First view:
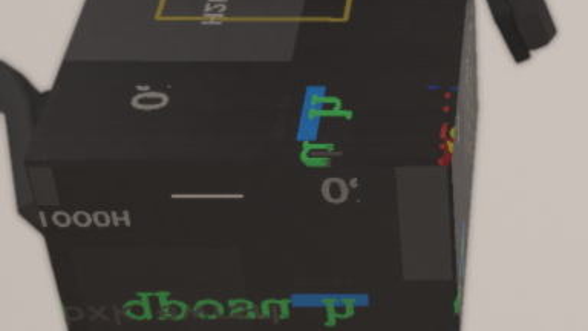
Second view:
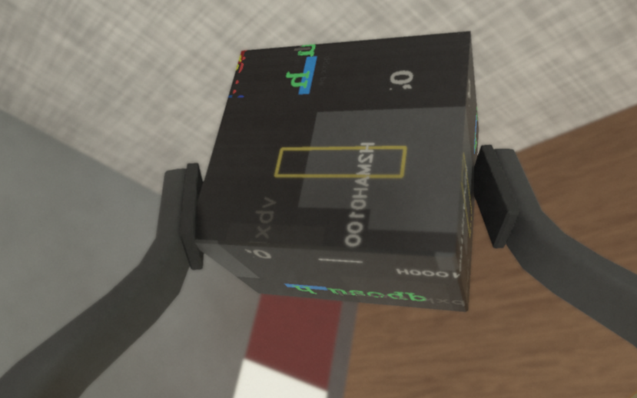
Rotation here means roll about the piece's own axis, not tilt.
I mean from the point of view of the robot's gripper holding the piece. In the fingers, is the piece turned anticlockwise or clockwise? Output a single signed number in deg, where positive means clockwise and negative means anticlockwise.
-19

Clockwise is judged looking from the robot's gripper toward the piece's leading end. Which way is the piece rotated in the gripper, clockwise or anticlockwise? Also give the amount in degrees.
Anticlockwise, 19 degrees

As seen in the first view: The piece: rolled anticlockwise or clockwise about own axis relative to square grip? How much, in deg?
Clockwise, 19 degrees

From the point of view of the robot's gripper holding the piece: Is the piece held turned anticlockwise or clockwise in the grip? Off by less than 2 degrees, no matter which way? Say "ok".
Anticlockwise

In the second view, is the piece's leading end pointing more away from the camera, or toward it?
Away
